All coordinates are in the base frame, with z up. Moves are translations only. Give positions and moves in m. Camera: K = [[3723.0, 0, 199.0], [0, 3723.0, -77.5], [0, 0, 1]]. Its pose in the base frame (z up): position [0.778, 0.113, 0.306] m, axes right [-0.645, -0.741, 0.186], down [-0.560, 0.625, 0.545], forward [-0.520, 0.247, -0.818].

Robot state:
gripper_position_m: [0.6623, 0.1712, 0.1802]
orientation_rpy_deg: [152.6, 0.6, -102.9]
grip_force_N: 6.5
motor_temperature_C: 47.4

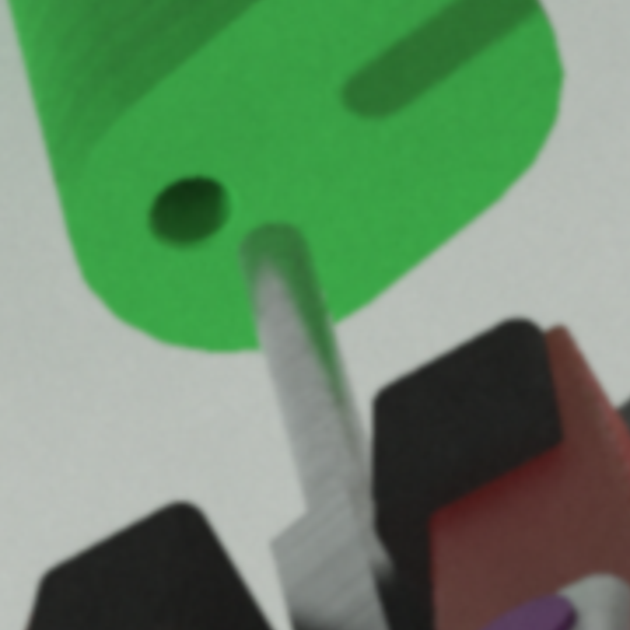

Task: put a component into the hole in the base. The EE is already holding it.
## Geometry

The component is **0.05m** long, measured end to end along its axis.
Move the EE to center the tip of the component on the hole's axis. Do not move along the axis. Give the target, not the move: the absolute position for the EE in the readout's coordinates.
[0.6623, 0.1752, 0.1802]
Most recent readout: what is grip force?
6.5 N
